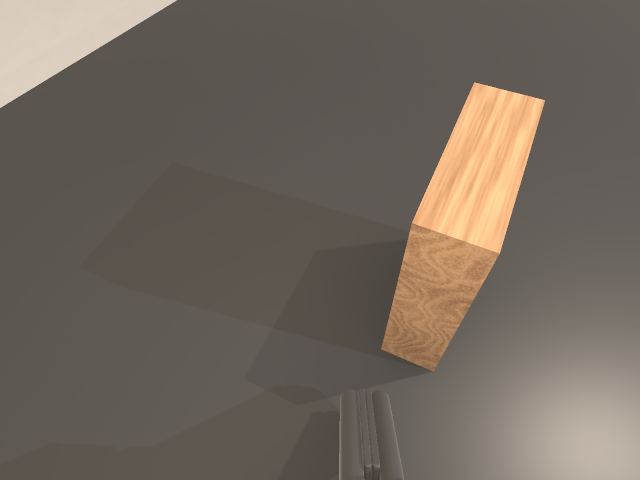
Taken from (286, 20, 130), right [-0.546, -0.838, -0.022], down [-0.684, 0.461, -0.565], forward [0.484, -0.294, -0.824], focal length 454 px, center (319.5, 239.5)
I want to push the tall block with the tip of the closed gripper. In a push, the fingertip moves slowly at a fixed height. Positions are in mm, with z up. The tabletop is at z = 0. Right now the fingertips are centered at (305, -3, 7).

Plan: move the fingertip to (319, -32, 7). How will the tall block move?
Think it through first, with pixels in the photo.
The push goes from (363, 419) to (416, 318).
In the photo, it goes mostly up.
The center of mass is at (451, 242). Projected to the push's height, it's at (434, 287).
The push's line passes through the center of mass.
Pushing up, through the center of mass, slides it with almost no turn.
Answer: It slides along with almost no turn.
